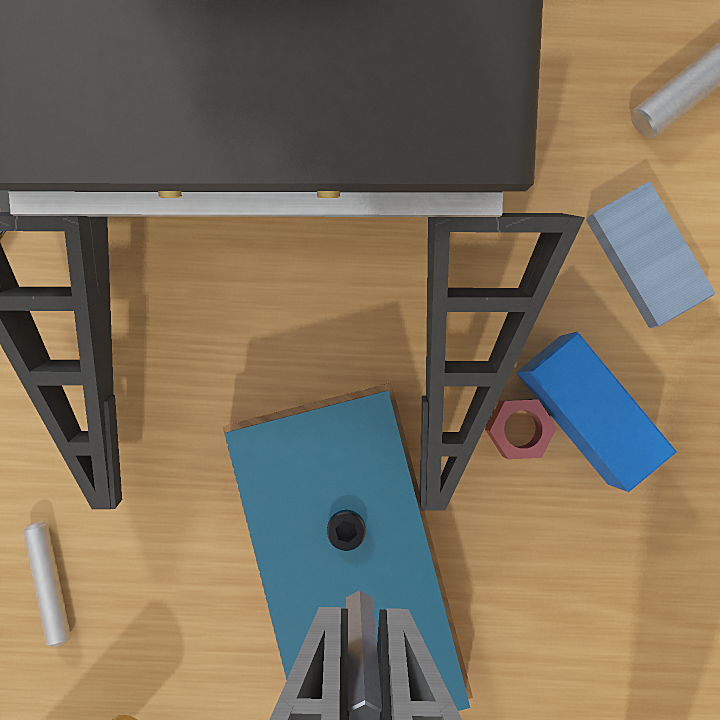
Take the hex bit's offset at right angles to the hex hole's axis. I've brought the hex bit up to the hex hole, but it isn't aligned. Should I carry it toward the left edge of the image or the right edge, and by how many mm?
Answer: The left edge, 2.6 mm
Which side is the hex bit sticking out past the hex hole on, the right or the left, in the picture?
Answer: right
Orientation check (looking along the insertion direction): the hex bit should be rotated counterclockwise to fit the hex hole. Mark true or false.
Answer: True
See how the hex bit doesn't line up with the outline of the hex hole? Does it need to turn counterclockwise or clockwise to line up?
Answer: counterclockwise
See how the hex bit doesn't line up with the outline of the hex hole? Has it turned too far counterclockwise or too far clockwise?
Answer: clockwise
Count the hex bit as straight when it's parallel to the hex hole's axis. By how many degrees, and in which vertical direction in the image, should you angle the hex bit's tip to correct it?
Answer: 10° down
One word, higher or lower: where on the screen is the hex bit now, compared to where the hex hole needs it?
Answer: higher
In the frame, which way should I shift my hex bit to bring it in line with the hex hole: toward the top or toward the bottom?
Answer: bottom
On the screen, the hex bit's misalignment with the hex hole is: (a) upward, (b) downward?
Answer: (a) upward
